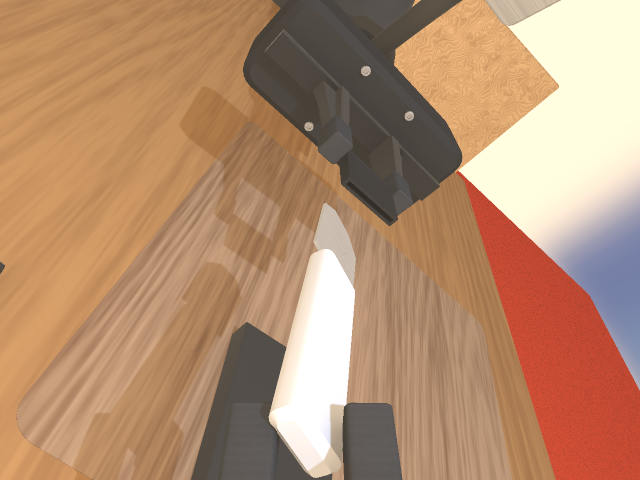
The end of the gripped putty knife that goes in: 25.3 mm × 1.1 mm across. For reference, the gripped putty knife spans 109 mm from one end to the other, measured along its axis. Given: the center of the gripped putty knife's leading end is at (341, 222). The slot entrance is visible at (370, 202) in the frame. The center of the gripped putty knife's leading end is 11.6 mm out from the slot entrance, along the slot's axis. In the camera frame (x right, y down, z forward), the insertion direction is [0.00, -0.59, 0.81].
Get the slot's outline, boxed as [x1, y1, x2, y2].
[346, 181, 393, 222]
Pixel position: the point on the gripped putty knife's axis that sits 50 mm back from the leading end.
(330, 291)
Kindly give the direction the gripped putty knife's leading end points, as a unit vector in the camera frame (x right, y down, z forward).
[0.10, -0.44, 0.89]
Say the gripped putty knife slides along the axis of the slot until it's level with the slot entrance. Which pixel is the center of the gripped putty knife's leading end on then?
(340, 206)
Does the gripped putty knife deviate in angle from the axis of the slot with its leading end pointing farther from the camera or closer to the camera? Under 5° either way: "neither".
Farther
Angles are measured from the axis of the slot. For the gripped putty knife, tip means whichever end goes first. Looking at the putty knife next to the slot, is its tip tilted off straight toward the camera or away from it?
Its tip is tilted off away from the camera.
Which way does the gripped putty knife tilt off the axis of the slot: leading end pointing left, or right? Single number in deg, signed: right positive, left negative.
+5
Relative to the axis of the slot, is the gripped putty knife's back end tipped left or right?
Left
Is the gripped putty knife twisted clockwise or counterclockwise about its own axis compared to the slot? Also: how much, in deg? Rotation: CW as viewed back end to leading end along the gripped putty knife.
Clockwise, 18°
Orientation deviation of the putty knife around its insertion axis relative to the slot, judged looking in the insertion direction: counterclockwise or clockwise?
clockwise
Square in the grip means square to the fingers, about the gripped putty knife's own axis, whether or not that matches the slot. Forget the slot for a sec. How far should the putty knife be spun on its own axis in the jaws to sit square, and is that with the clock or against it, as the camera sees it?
28 degrees with the clock
